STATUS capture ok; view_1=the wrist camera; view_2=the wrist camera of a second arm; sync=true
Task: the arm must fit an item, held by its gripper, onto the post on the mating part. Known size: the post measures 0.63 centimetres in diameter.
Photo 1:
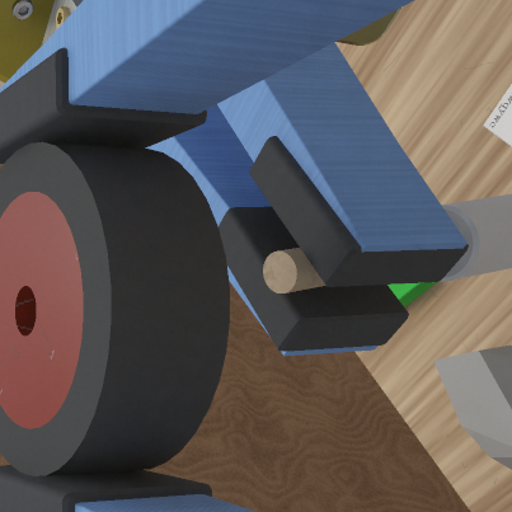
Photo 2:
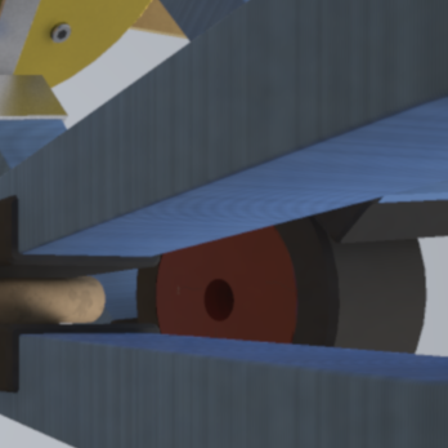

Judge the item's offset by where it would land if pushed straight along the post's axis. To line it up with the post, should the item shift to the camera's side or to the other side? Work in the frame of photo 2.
the camera's side
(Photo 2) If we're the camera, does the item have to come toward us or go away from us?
toward us
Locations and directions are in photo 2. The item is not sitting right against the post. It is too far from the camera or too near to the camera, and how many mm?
Too far from the camera, by 1.4 mm.
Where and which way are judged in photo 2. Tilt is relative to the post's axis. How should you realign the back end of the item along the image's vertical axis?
Tilt it down
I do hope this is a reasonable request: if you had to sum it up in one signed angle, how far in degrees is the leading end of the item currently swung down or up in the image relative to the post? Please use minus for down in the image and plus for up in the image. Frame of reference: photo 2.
-2°
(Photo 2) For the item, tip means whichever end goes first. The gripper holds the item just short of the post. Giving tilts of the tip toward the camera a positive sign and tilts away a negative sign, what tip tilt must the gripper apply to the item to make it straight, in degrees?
+10°
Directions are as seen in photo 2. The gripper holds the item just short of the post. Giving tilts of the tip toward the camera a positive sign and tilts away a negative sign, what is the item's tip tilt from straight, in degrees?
-10°
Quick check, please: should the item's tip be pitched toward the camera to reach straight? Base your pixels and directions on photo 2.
Yes
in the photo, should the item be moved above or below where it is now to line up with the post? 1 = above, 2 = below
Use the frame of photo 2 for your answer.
1
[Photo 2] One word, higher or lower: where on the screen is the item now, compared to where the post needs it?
lower
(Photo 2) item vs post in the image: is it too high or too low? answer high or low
low
